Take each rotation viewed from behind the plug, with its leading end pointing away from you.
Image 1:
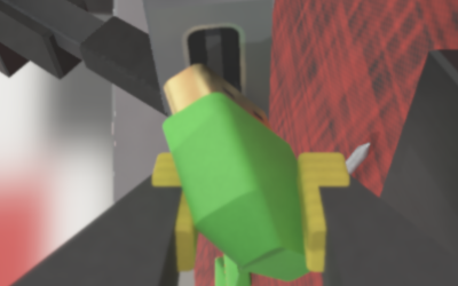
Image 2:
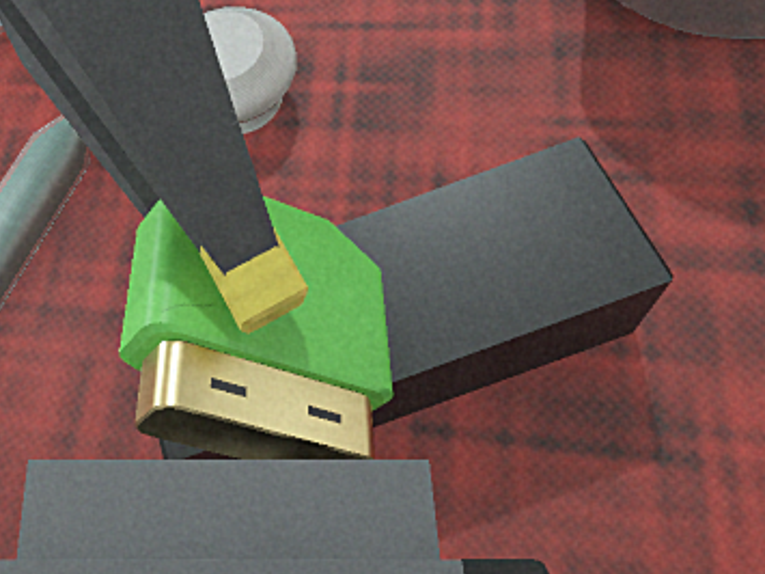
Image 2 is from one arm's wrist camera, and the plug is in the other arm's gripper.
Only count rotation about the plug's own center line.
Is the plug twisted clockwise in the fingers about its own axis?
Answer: No
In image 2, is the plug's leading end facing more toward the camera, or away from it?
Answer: Toward
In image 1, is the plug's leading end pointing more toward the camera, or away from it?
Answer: Away
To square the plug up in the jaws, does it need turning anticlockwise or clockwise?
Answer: Clockwise
